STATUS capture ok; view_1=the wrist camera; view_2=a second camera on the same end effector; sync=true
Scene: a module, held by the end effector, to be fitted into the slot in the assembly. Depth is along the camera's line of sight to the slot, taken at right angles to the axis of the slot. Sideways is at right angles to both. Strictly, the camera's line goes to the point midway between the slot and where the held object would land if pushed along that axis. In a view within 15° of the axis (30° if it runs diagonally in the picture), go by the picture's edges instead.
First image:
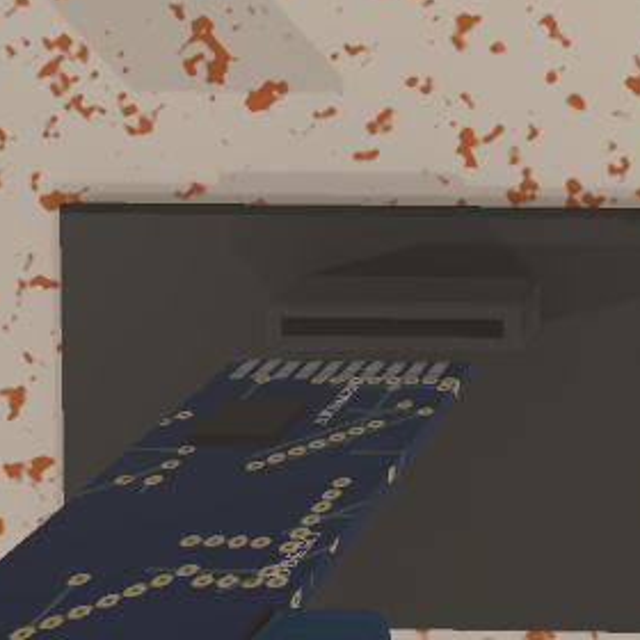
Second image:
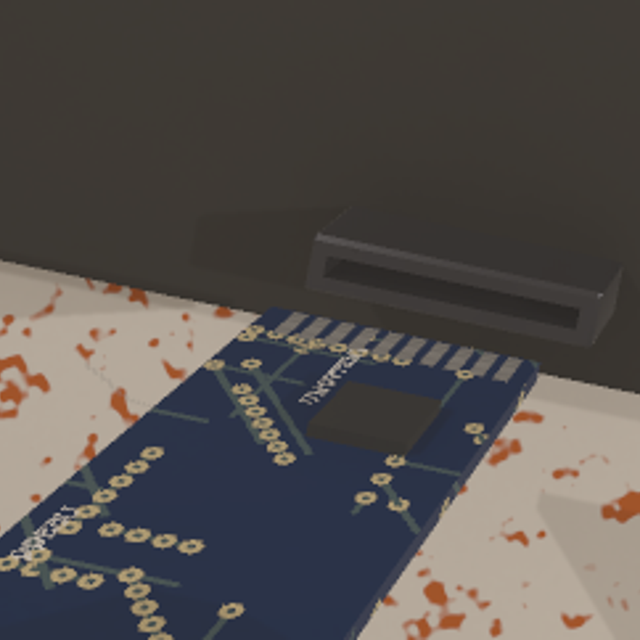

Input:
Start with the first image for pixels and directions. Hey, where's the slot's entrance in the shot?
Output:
(392,327)

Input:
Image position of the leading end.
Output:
(353,368)

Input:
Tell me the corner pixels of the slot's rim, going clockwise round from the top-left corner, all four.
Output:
(281,317), (504,319), (504,338), (281,335)

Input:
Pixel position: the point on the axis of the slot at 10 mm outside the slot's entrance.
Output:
(350,372)

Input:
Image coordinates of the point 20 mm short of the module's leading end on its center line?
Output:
(245,481)

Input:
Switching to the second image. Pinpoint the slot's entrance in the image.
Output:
(451,292)

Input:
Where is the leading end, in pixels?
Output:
(405,342)

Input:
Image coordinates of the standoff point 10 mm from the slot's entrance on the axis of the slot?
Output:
(402,345)

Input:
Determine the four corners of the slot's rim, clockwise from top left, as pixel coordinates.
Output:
(327,255), (580,308), (575,329), (323,276)

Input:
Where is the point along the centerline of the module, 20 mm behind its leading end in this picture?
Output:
(279,478)

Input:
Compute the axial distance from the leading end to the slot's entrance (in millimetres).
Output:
9.3

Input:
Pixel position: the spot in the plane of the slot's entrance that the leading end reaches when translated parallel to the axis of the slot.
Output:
(450,293)

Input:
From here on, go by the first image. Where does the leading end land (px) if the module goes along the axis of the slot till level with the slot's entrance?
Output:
(393,326)
